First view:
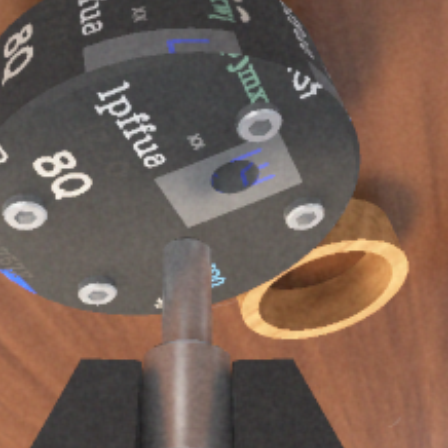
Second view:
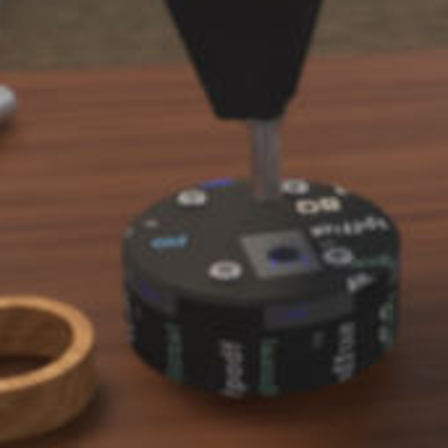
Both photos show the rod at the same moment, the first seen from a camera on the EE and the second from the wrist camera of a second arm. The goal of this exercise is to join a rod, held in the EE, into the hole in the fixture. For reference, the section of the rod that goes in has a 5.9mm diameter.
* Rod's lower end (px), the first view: [187, 245]
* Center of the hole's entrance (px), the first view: [235, 177]
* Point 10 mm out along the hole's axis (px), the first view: [253, 236]
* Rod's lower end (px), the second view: [267, 202]
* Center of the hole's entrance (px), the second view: [283, 254]
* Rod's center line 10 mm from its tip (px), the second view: [265, 151]
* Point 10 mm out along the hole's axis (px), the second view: [283, 206]
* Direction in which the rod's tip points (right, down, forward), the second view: [0.03, 0.98, 0.18]
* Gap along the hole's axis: 6.9 mm
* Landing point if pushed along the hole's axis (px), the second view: [267, 235]
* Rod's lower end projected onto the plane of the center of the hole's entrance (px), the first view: [177, 204]

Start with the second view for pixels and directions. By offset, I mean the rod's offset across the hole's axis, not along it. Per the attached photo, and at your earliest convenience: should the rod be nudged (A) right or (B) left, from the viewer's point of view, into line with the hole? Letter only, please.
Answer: A

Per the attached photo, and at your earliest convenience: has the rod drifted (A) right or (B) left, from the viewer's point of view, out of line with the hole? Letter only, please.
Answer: B

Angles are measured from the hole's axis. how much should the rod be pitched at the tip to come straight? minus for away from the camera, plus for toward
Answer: -10°

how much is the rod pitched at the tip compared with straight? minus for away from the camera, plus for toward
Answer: +10°

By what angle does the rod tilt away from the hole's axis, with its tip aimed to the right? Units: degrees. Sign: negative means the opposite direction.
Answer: 2

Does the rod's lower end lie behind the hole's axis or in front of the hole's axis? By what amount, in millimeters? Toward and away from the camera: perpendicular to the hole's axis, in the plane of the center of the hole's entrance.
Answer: Behind, 8.0 mm

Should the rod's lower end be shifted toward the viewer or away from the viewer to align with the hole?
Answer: Toward

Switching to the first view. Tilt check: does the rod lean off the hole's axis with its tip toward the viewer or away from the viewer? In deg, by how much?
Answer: Toward, 2°
